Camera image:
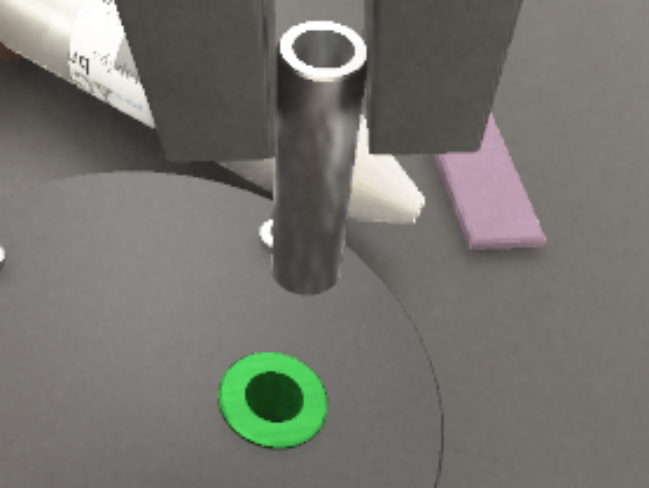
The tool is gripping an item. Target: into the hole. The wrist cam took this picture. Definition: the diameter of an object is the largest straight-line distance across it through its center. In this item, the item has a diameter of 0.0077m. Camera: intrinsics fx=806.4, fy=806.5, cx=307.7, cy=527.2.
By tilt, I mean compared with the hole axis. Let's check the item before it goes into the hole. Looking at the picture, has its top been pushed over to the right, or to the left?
Left

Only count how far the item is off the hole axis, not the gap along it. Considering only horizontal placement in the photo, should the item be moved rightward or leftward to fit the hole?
It should be moved rightward.

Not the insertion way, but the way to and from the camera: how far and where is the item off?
1 mm too close to the camera

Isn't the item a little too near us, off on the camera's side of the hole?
Yes
